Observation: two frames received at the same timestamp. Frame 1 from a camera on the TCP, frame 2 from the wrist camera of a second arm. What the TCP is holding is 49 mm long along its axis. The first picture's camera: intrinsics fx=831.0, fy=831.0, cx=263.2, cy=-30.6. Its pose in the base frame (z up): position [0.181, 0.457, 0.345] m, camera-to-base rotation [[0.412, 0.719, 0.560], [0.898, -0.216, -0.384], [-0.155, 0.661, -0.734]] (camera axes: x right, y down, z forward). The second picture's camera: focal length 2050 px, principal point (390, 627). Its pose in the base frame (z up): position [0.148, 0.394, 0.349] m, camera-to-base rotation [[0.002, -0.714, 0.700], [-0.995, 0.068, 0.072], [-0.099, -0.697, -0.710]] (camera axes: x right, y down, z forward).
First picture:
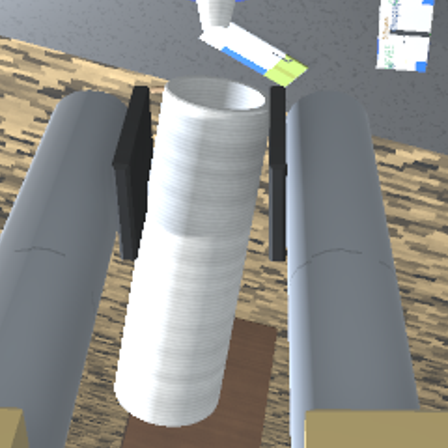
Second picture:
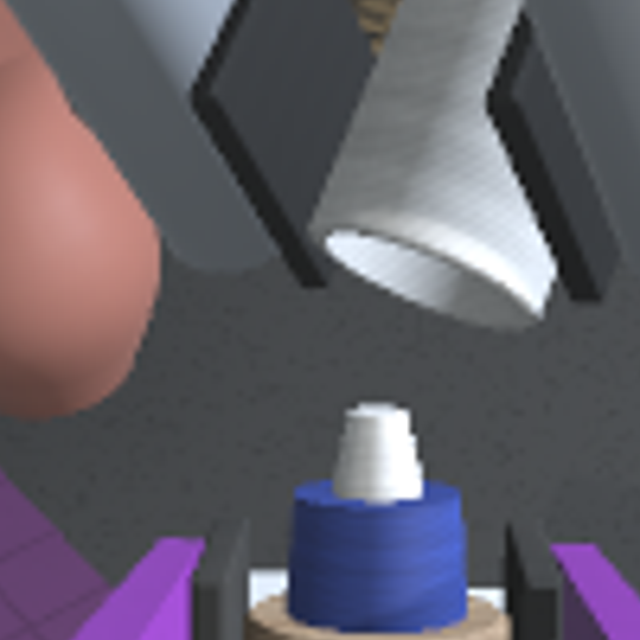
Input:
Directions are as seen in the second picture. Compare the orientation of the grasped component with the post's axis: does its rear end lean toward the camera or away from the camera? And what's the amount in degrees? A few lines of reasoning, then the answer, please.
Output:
If it were straight, the grasped component would be seen about 85° from end-on
It's seen about 103° from end-on
Its rear end leans 103 - 85 = 18° away from the camera, so its leading end points toward the camera
So: away, 18°
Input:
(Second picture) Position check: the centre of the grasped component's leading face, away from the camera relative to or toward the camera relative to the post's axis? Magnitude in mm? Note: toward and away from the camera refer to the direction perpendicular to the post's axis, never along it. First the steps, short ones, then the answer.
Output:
The second picture: leading end at (421, 279), post at (378, 411)
The first picture: leading end at (220, 92), post at (215, 29)
Let g be the gap along the axis, d the offset away from the second picture's camera, and s the offset to the right in the second picture
s ≈ 2.7 mm
In the second picture it looks 8.7 mm out along the axis: 0.99 g + 0.14 d = 8.7
In the first picture it looks 0.8 mm across the axis (right is positive): 0.53 d - 0.85 s = 0.8
Solving: g = 8.0 mm, d = 5.8 mm
So: away, 5.8 mm
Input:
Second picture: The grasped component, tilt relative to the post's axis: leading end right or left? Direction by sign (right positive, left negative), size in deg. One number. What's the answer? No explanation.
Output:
-21
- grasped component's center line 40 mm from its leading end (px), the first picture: (176, 339)
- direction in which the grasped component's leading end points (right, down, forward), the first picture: [0.18, -0.97, -0.15]
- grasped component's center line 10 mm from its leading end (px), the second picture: (476, 142)
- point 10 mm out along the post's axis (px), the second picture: (379, 253)
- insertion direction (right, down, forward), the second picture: [-0.01, 0.97, 0.25]
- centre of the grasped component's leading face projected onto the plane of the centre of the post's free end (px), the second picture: (419, 398)
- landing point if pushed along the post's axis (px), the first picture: (220, 39)
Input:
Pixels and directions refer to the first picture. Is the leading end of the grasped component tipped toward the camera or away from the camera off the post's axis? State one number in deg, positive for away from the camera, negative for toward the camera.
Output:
-26
